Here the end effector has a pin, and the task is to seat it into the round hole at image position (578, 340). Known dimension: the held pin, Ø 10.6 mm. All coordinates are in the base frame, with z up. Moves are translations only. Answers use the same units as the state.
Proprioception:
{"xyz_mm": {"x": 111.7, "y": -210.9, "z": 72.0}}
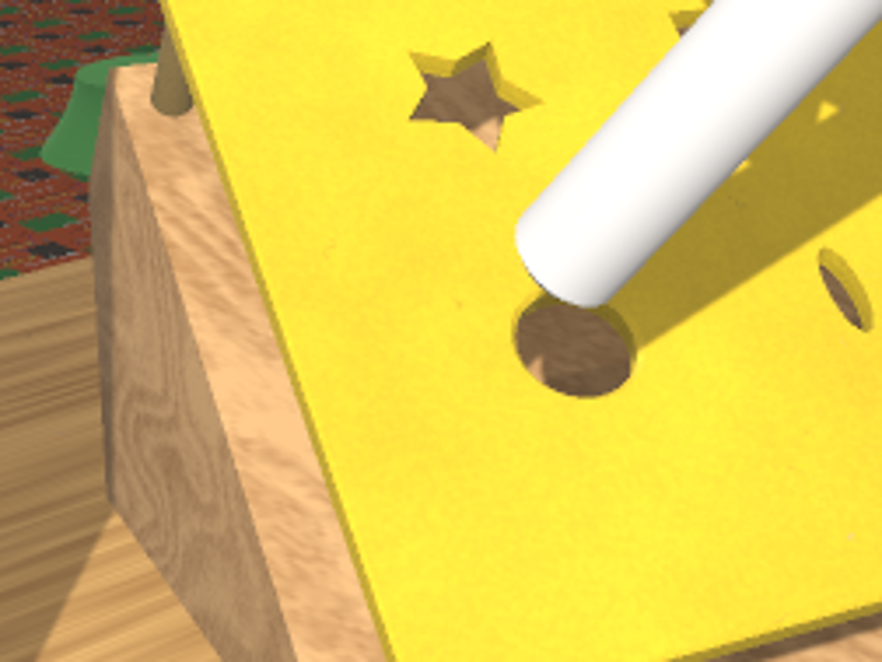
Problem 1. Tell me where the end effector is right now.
{"x": 111.7, "y": -210.9, "z": 72.0}
